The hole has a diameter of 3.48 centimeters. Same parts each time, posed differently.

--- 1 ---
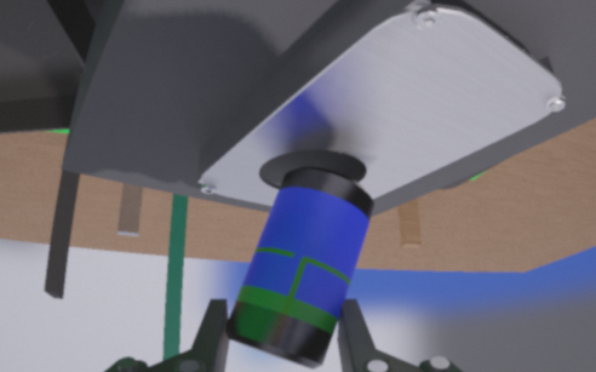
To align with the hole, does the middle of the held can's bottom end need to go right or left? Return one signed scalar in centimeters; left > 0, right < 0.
0.55
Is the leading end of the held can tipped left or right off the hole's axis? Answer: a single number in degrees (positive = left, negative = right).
-20
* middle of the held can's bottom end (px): (330, 187)
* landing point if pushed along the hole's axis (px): (330, 174)
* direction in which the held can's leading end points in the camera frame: [0.34, -0.87, 0.35]

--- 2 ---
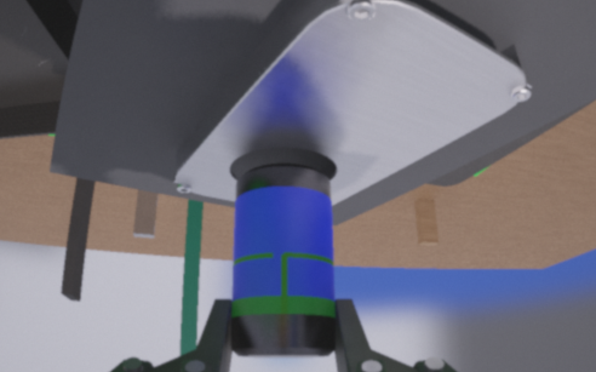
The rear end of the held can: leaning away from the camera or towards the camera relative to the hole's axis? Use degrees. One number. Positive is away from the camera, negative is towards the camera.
0
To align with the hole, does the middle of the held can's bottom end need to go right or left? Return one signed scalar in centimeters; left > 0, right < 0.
0.00
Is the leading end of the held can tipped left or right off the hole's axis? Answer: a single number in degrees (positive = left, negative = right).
0
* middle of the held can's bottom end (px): (283, 180)
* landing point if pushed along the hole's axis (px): (283, 171)
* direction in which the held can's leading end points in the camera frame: [0.00, -0.93, 0.37]

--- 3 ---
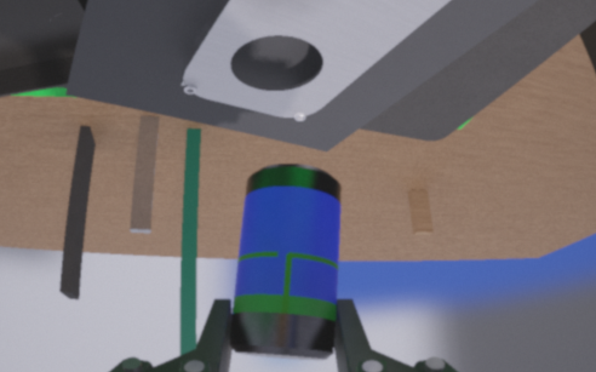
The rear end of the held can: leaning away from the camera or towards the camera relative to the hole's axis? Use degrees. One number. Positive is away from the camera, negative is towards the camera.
0
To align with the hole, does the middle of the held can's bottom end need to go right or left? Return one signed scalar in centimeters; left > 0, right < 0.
0.43
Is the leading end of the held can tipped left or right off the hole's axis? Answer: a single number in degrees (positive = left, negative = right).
-6
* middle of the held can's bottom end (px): (294, 181)
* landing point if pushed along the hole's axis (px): (288, 59)
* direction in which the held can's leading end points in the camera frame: [0.08, -0.92, 0.38]

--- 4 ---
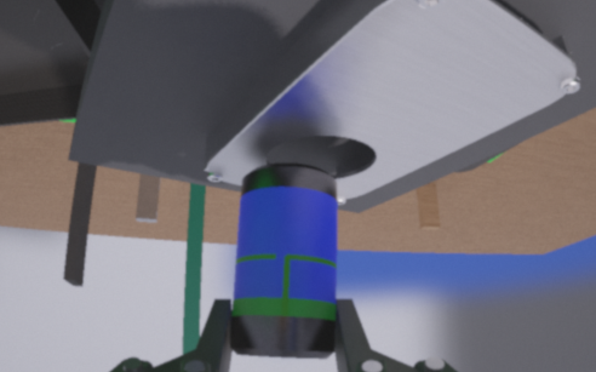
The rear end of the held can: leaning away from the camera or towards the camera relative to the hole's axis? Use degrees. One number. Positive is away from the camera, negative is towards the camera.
0
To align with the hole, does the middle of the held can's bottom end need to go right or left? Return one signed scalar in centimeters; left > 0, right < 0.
-0.99
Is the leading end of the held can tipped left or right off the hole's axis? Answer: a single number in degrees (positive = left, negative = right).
-3
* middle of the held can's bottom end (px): (289, 179)
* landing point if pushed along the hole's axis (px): (289, 165)
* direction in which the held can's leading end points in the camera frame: [0.04, -0.94, 0.34]

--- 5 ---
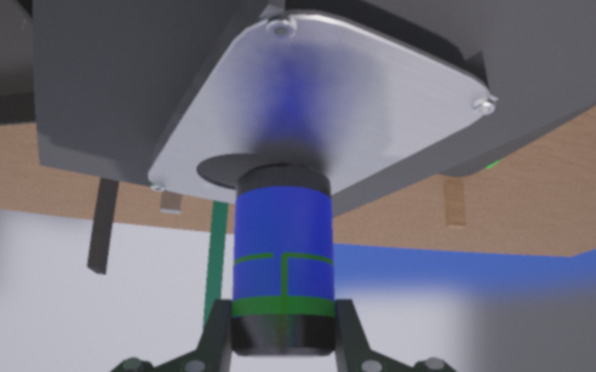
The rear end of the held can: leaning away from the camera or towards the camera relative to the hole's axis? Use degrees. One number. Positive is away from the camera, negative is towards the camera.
-3
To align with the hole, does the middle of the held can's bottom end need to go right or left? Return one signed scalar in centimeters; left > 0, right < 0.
1.07
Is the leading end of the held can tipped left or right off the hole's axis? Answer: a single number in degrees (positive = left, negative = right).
3
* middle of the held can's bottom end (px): (283, 180)
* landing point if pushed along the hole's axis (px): (283, 177)
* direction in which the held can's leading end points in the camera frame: [0.00, -0.93, 0.37]

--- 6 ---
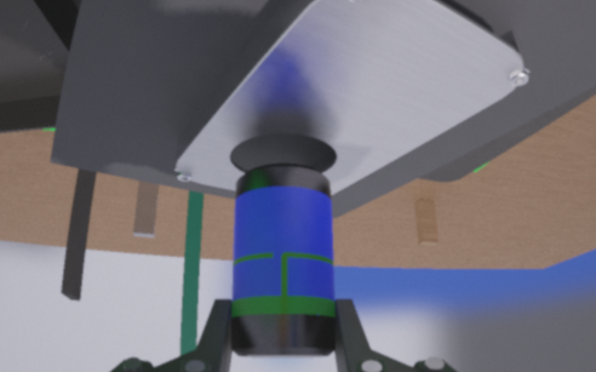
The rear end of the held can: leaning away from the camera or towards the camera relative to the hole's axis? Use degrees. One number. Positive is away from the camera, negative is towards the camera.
0
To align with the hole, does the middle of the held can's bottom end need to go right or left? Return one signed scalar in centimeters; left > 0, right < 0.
0.00
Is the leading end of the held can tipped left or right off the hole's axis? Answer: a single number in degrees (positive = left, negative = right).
0
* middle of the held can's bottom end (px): (283, 180)
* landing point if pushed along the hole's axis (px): (283, 160)
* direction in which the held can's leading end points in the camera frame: [0.00, -0.93, 0.38]
